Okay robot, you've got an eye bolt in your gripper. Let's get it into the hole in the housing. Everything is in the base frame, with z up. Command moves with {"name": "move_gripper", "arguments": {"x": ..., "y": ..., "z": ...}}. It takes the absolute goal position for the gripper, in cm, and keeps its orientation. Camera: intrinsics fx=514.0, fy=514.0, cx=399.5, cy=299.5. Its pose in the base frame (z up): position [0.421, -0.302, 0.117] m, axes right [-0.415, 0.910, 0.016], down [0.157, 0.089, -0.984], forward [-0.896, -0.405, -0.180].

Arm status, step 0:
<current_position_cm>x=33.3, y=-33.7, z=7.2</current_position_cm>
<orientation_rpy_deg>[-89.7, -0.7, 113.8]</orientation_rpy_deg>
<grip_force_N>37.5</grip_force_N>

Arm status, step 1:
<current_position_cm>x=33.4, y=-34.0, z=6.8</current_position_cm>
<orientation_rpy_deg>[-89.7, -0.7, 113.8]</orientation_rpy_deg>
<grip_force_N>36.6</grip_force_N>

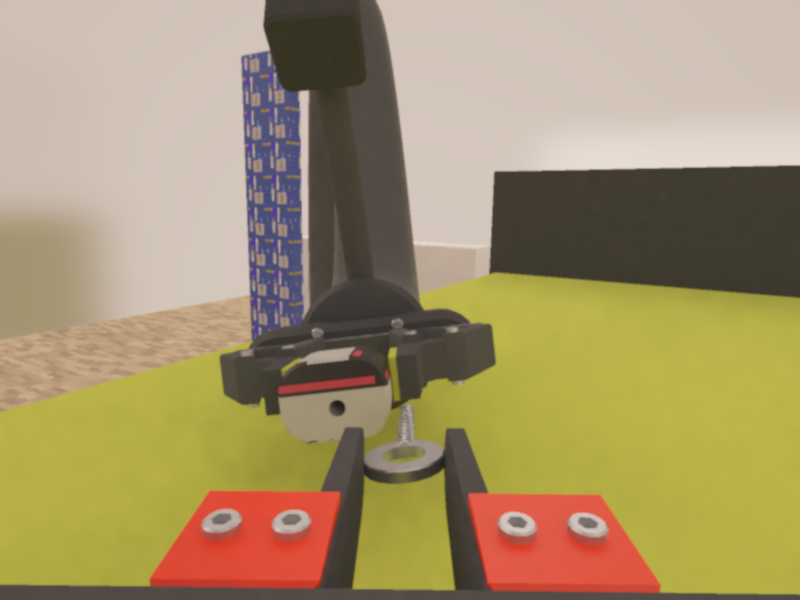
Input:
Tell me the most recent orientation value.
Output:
[-89.7, -0.7, 113.8]
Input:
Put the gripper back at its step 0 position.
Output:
{"name": "move_gripper", "arguments": {"x": 33.3, "y": -33.7, "z": 7.2}}
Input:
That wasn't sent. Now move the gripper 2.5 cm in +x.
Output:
{"name": "move_gripper", "arguments": {"x": 35.9, "y": -34.0, "z": 6.8}}
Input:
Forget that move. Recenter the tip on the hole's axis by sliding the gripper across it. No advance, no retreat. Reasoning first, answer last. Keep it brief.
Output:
Now at x=33.4, y=-34.0, z=6.8
Move by x=0.7, y=-1.7, z=0.0
x: 33.4 + 0.7 = 34.1
y: -34.0 - 1.7 = -35.7
z: 6.8 + 0.0 = 6.8
=> {"name": "move_gripper", "arguments": {"x": 34.1, "y": -35.7, "z": 6.8}}
